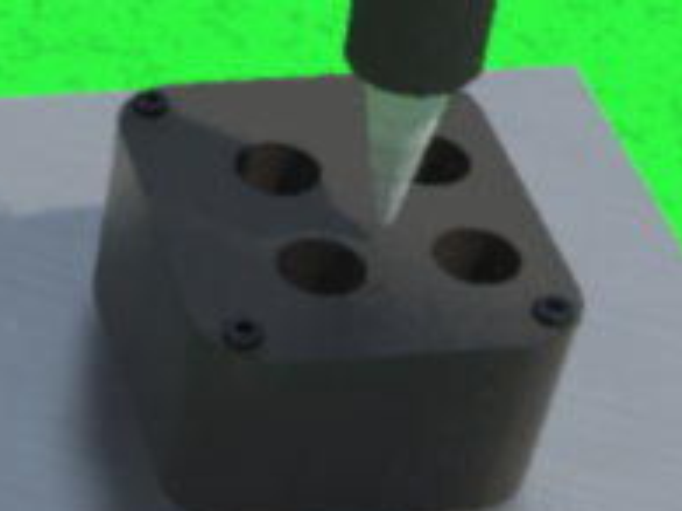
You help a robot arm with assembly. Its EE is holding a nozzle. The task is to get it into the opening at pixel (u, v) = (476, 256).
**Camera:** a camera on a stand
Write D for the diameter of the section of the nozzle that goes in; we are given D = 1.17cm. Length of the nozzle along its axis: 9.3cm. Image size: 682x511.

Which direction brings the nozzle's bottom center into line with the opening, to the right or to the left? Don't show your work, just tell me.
Right
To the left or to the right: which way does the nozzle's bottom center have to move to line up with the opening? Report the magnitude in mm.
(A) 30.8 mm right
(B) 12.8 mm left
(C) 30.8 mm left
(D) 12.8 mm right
D
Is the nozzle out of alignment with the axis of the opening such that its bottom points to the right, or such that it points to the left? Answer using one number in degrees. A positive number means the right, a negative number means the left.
4
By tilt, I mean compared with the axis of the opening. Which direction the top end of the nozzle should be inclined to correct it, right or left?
It should be inclined to the right.
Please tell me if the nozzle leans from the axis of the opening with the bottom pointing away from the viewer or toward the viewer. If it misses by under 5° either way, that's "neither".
neither
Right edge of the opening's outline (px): (522,266)
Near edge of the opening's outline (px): (469,283)
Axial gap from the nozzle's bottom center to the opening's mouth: 3.8 mm
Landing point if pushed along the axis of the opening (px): (378,242)
